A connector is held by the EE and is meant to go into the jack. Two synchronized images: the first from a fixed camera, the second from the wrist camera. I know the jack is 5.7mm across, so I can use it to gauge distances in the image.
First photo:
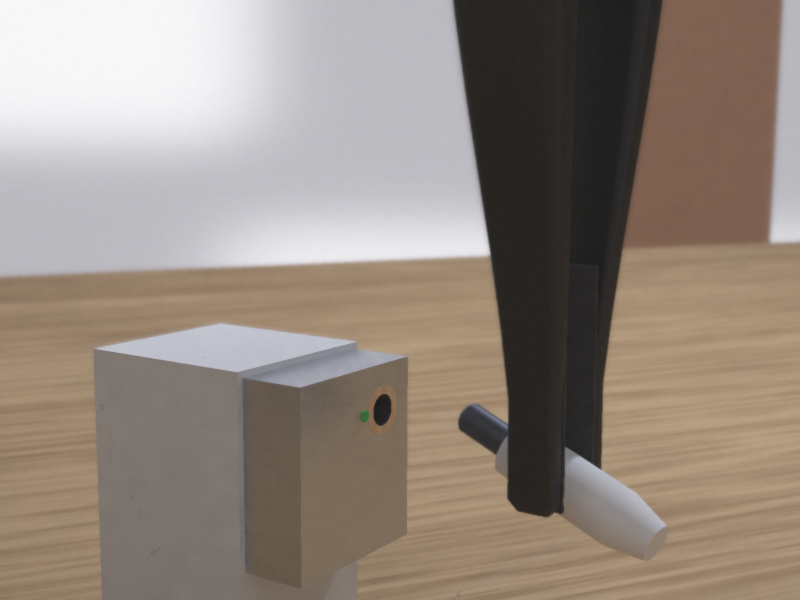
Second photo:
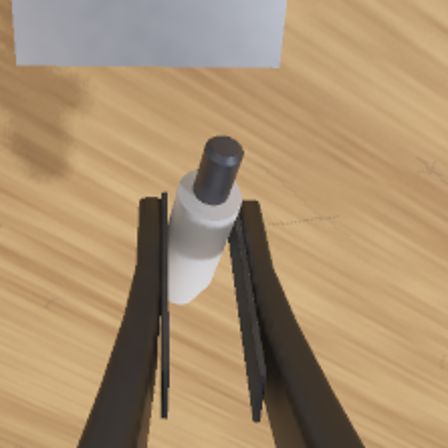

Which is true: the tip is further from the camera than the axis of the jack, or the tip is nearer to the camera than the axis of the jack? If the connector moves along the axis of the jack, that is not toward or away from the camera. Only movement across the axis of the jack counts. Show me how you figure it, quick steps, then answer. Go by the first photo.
The first photo: tip at (465, 414), jack at (382, 409)
The second photo: tip at (225, 146), jack at (205, 42)
Let g be the gap along the axis, d the offset away from the first photo's camera, and s the offset downward in the first photo
s ≈ -1.5 mm
In the first photo it looks 14.3 mm out along the axis: 0.83 g + 0.56 d = 14.3
In the second photo it looks 3.6 mm across the axis (right is positive): 0.92 d - 0.38 s = 3.6
Solving: g = 15.0 mm, d = 3.3 mm
Answer: Further

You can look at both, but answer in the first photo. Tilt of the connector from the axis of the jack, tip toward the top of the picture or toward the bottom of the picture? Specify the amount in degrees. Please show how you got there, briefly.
Tip at (465, 414)
30 mm back along its center line: (605, 509)
If it were straight, that would be at (628, 442)
The difference has a component of 70.6 px toward the bottom of the picture
At about 6.38 px/mm, that's 70.6 / 6.38 = 11.1 mm
Its back end leans asin(11.1 / 30) = 22° that way, so its tip points toward the top of the picture
Answer: 22 deg up
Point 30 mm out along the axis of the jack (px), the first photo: (533, 435)
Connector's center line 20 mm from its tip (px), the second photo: (198, 227)
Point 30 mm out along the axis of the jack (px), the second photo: (194, 232)
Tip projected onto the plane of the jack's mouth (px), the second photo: (233, 43)
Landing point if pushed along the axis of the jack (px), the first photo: (393, 403)

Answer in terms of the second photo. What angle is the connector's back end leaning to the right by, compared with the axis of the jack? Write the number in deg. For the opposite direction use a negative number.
-9

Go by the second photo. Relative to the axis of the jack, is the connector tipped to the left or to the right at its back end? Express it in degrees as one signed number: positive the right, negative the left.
-9
